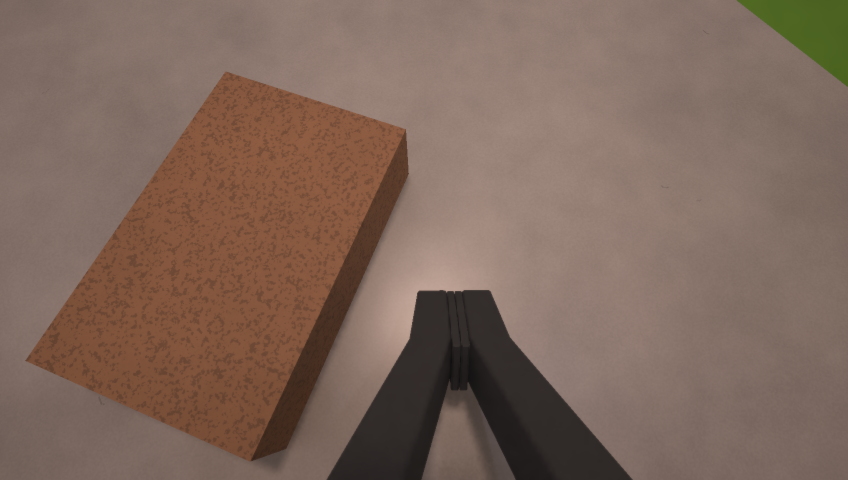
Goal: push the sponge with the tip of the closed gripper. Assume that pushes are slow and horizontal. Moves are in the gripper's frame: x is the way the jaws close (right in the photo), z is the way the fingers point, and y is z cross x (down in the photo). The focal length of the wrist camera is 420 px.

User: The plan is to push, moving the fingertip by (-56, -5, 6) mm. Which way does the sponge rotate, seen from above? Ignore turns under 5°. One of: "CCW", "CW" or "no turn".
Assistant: CW

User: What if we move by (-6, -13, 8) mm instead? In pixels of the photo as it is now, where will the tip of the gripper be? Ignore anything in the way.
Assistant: (433, 265)

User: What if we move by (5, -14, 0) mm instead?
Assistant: (471, 274)
